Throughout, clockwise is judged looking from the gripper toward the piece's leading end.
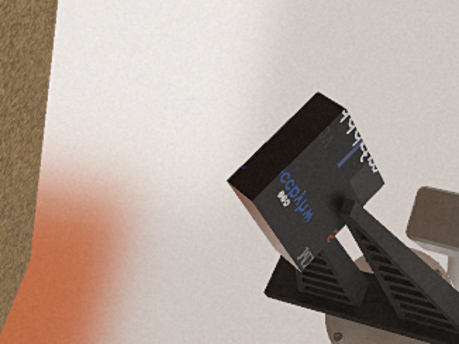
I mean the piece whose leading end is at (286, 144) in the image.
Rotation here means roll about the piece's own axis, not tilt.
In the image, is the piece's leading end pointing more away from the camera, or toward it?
Toward

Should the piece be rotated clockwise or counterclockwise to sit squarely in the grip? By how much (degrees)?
Clockwise, 23 degrees

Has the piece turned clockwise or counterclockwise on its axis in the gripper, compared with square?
Counterclockwise
